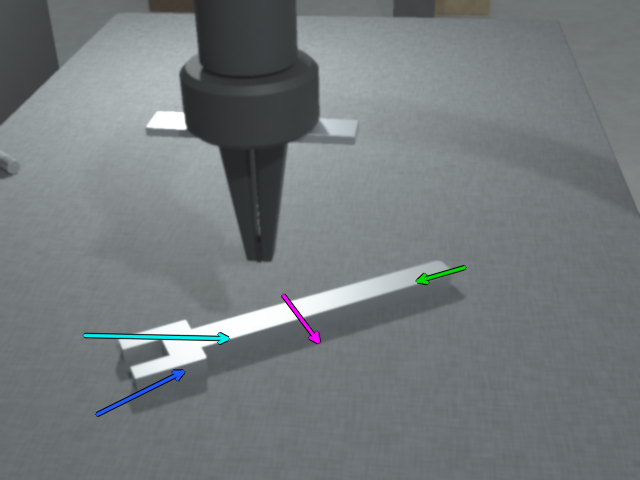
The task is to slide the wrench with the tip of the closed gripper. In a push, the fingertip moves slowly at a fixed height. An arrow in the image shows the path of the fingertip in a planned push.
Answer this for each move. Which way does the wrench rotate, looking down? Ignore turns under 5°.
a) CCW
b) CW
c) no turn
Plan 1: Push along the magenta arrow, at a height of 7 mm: b
